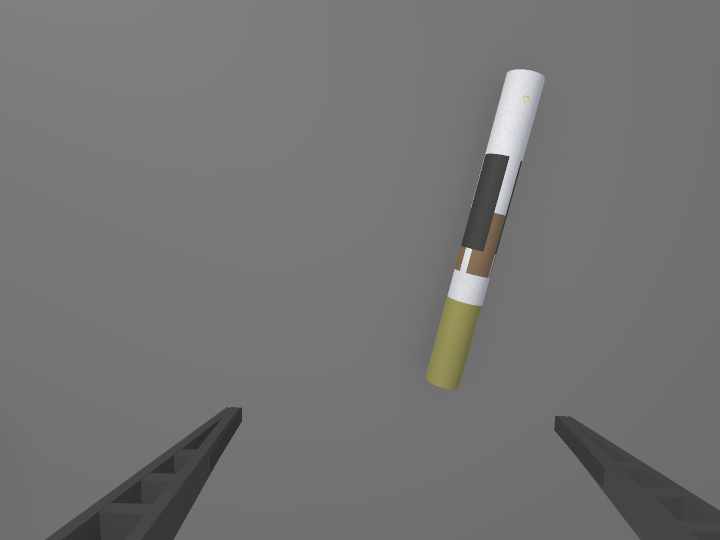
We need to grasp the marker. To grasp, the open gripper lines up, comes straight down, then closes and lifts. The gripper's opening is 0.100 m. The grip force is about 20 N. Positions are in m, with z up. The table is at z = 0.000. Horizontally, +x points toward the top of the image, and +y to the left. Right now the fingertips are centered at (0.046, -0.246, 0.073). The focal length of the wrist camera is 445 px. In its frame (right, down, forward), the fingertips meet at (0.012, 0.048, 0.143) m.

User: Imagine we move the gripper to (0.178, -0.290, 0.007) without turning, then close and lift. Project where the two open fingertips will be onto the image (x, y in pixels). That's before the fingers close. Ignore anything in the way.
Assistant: (378, 54) and (613, 57)

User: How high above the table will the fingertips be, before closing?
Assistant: 0.007 m

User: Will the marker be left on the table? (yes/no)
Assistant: yes

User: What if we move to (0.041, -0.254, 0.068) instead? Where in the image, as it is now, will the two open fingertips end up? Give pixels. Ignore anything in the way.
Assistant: (271, 422) and (572, 430)

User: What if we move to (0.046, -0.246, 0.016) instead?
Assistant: (278, 356) and (501, 362)

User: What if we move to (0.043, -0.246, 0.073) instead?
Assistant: (242, 424) and (553, 432)

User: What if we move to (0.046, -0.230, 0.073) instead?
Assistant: (192, 413) and (503, 422)

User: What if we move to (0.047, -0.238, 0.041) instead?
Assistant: (245, 374) and (499, 381)

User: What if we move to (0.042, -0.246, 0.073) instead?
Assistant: (242, 426) and (553, 435)

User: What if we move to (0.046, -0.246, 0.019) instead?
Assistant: (277, 358) and (503, 364)
